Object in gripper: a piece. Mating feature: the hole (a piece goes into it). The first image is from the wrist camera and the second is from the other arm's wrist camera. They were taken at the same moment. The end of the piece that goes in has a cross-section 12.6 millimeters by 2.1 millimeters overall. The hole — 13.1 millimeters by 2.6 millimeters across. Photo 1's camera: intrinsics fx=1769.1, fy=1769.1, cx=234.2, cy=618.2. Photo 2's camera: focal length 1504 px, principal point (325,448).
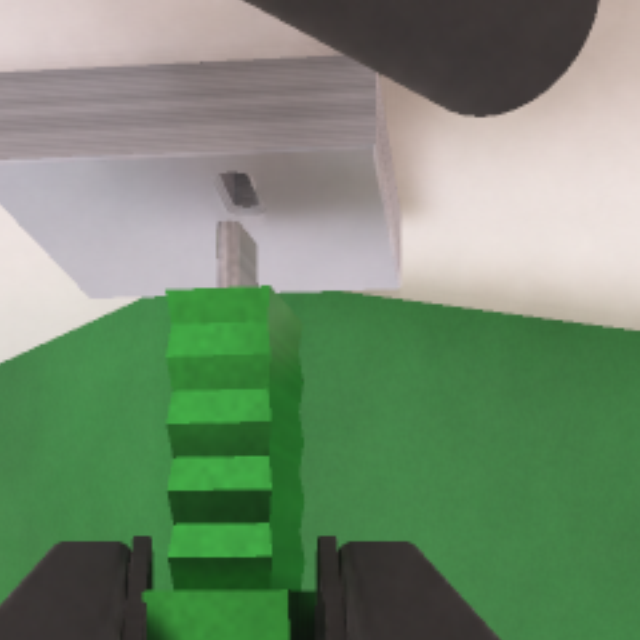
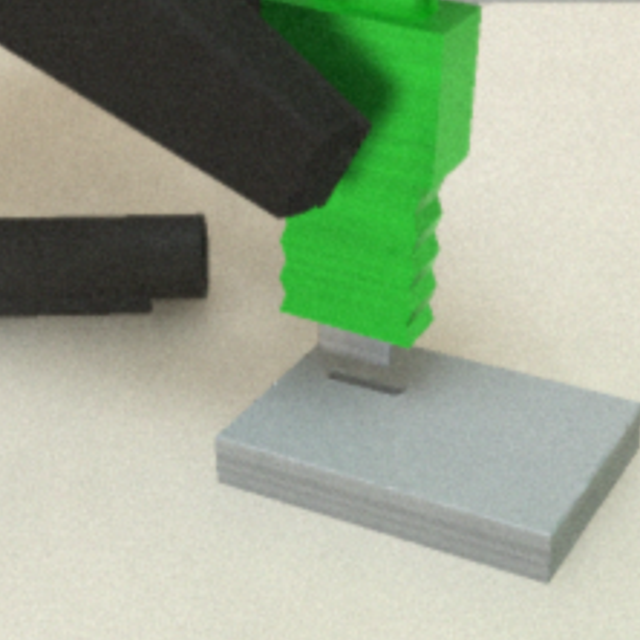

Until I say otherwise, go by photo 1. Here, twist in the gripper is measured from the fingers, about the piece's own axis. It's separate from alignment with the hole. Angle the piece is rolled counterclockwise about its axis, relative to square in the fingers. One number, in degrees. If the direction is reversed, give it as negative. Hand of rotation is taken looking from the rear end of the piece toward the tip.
10
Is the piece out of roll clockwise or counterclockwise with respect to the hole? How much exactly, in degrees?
Counterclockwise, 2 deg
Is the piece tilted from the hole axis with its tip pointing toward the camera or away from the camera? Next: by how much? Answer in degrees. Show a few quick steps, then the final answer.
If it were straight, the piece would be seen about 75° from end-on
It's seen about 78° from end-on
Its rear end leans 78 - 75 = 3° away from the camera, so its tip points toward the camera
So: Toward, 3 deg
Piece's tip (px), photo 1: (237,233)
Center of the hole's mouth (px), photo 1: (239,194)
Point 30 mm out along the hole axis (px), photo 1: (239,506)
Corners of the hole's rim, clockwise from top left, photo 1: (216,175), (244,174), (261,212), (235,213)
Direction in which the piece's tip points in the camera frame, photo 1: [-0.01, -1.00, -0.01]
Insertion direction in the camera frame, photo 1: [0.00, -1.00, 0.05]
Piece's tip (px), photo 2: (354,354)
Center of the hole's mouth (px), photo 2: (364,380)
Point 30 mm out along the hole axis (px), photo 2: (362,203)
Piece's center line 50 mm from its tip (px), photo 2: (369,41)
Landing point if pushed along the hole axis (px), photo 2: (354,378)
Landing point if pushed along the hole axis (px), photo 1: (237,189)
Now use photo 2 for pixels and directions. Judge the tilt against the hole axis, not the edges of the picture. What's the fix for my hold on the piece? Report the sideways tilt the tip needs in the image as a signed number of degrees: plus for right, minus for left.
3°
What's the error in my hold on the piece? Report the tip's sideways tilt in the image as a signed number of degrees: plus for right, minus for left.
-3°
